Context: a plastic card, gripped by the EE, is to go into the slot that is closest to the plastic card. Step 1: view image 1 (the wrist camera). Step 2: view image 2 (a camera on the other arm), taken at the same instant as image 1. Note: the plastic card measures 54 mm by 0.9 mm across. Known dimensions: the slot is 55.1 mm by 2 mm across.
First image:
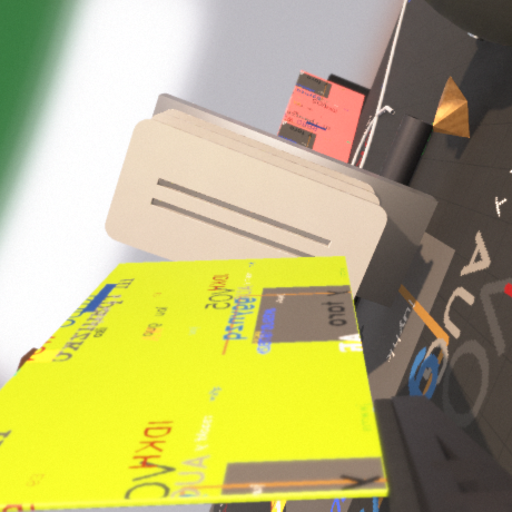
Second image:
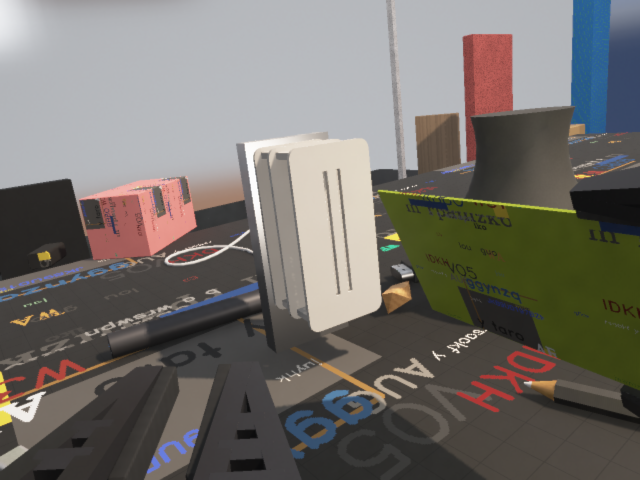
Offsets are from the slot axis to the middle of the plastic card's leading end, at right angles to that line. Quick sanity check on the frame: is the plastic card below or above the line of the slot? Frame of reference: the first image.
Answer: Below
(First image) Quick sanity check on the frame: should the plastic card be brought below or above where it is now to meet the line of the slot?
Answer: Above
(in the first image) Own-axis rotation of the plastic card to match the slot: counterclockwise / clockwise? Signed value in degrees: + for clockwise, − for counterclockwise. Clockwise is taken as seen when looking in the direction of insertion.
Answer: 23
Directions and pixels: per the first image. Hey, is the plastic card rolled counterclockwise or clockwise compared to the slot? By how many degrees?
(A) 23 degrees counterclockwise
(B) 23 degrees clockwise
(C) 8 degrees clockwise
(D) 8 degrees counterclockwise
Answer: A
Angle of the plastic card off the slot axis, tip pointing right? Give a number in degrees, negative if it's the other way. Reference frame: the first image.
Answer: 1
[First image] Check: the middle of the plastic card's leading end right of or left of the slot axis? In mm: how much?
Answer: 0 mm
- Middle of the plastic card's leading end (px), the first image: [232, 261]
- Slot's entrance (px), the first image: [245, 213]
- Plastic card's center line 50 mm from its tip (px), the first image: [197, 354]
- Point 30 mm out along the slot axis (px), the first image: [235, 241]
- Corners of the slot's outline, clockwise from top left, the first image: [160, 179], [329, 241], [327, 246], [158, 185]
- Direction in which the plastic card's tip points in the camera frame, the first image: [-0.03, -0.28, 0.96]
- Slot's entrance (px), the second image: [344, 232]
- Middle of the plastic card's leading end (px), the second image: [407, 253]
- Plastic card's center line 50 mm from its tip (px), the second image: [529, 286]
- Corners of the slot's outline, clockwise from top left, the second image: [335, 170], [339, 169], [352, 289], [348, 290]
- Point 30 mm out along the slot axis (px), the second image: [387, 244]
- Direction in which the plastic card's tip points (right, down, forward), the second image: [-0.51, -0.15, 0.85]
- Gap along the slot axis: 42 mm
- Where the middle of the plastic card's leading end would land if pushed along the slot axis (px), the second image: [342, 234]
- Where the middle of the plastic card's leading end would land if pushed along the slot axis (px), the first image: [247, 218]
